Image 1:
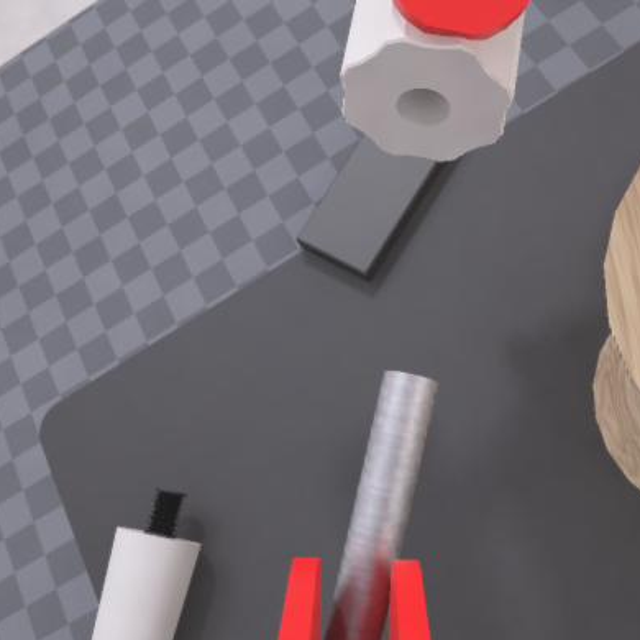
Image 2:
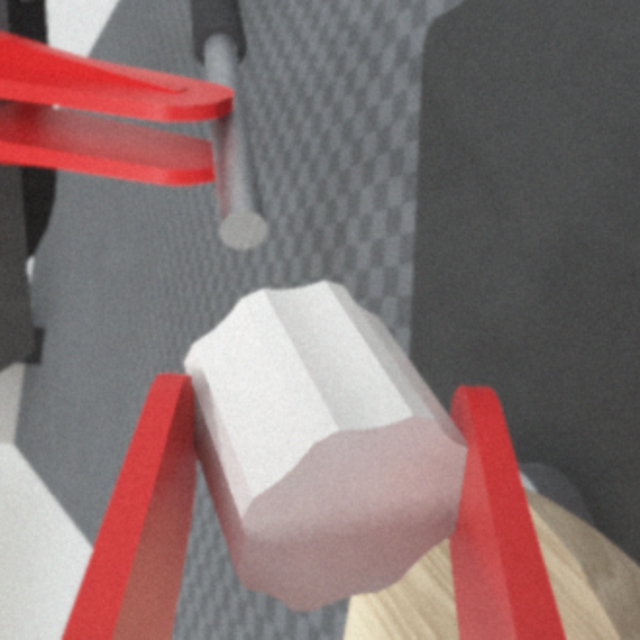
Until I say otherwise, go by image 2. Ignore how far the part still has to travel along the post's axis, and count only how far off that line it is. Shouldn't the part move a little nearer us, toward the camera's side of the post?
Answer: No
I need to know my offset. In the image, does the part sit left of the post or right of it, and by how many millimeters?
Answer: Right of it, 2 mm
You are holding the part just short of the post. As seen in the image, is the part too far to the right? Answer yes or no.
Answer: Yes
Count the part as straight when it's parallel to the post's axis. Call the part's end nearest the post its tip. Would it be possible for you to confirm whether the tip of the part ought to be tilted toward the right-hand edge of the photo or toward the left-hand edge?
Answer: It ought to be tilted toward the right-hand edge.
